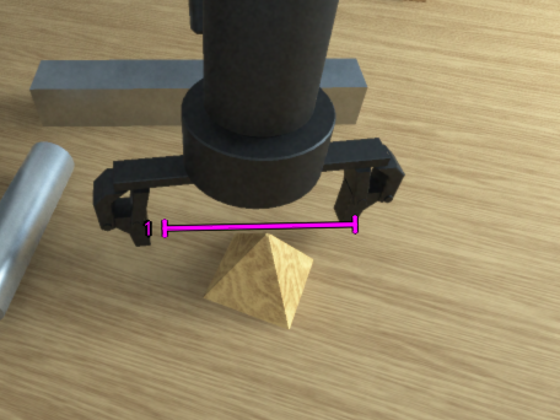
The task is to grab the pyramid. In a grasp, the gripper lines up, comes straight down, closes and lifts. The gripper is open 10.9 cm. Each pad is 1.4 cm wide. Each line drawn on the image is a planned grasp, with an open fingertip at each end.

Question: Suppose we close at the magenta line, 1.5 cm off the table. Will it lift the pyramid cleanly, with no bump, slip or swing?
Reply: No.
